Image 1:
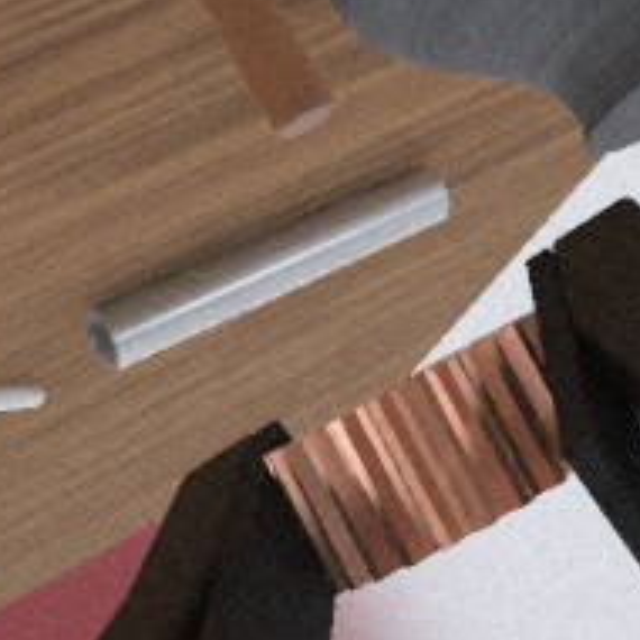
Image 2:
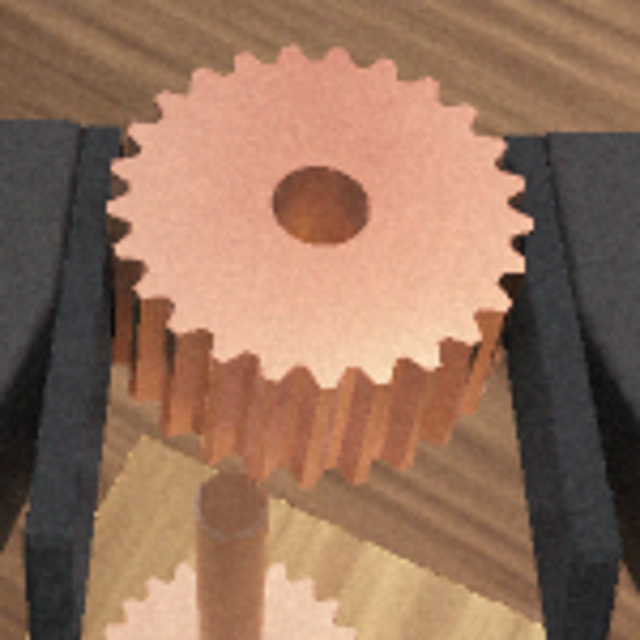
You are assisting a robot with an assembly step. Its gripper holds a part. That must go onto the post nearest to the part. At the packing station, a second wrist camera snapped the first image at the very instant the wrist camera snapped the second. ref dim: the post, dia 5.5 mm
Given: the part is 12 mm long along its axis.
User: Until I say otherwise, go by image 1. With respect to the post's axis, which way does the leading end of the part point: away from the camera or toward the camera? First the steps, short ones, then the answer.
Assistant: If it were straight, the part would be seen about 84° from end-on
It's seen about 91° from end-on
Its rear end leans 91 - 84 = 7° away from the camera, so its leading end points toward the camera
Answer: toward
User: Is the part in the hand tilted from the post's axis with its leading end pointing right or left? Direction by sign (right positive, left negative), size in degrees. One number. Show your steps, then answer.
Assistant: Leading end at [408, 378]
10 mm back along its center line: [469, 491]
If it were straight, that would be at [473, 489]
The difference has a component of 5.5 px left
At about 12.84 px/mm, that's 5.5 / 12.84 = 0.4 mm
Its rear end leans asin(0.4 / 10) = 2° that way, so its leading end points right
Answer: 2
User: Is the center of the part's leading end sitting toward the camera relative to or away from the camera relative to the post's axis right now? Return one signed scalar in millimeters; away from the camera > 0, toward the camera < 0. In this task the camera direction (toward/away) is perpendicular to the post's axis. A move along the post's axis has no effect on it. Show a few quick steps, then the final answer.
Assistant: Image 1: leading end at [408, 378], post at [307, 121]
Image 2: leading end at [301, 312], post at [231, 502]
Let g be the gap along the axis, d the offset away from image 1's camera, and s the offset to the right in image 1
s ≈ -3.4 mm
In image 1 it looks 21.6 mm out along the axis: 0.96 g + 0.27 d = 21.6
In image 2 it looks 12.2 mm out along the axis: 0.38 g + 0.9 d + 0.21 s = 12.2
Solving: g = 21.0 mm, d = 5.5 mm
Answer: 5.5
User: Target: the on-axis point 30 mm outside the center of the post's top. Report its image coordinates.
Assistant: [504, 454]
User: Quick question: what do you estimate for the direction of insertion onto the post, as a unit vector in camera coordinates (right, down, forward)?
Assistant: [-0.51, -0.83, 0.23]
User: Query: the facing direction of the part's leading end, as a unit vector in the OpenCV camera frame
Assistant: [-0.47, -0.87, 0.12]
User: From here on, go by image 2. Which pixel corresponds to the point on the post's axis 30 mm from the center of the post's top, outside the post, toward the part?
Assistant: [232, 308]
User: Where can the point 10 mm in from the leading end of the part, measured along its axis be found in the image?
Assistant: [318, 220]
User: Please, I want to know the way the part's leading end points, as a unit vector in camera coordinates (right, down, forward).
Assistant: [-0.07, 0.61, 0.79]
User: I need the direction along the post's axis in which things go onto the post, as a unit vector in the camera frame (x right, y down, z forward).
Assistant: [0.00, 0.53, 0.85]
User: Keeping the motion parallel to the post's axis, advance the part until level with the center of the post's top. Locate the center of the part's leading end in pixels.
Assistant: [292, 445]
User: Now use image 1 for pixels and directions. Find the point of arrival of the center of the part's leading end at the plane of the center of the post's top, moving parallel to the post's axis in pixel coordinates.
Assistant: [280, 158]
